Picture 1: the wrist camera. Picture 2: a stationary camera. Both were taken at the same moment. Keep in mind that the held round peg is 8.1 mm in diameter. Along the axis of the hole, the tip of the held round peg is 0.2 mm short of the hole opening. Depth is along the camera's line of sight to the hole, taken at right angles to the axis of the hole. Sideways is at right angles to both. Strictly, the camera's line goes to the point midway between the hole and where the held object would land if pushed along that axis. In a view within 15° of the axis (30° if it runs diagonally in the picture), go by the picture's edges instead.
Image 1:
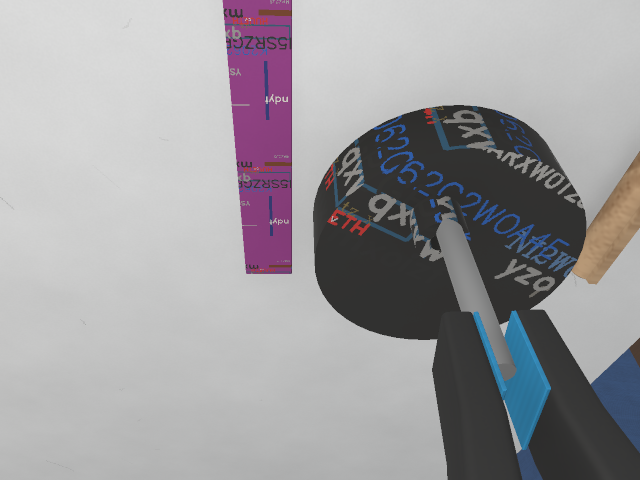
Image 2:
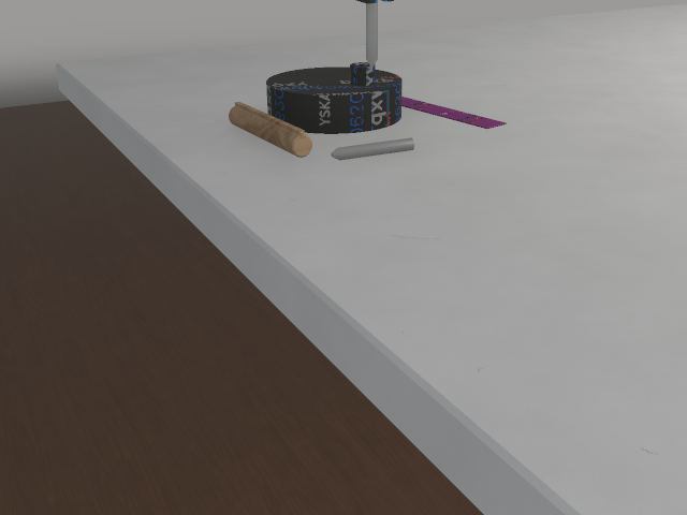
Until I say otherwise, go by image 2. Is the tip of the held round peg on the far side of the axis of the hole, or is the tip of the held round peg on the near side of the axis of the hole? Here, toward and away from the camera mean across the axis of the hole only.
Near side
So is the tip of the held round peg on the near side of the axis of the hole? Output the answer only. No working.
Yes
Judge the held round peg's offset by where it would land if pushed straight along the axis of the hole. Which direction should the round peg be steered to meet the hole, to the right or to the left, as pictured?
It should be steered to the left.
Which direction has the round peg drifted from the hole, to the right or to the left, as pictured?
It has drifted to the right.
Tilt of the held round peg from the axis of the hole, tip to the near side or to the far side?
Far side
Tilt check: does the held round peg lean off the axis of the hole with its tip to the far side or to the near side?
Far side
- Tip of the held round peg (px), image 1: [445, 221]
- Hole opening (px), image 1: [442, 242]
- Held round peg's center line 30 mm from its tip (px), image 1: [470, 292]
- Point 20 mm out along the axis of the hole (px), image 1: [455, 288]
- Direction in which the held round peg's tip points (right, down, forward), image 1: [-0.05, -0.68, 0.74]
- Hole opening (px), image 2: [362, 64]
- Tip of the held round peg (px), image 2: [371, 66]
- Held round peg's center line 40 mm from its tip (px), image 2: [371, 8]
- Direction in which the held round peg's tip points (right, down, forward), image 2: [0.01, 0.90, 0.43]
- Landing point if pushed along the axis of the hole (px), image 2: [371, 66]
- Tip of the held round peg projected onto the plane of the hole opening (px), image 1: [445, 221]
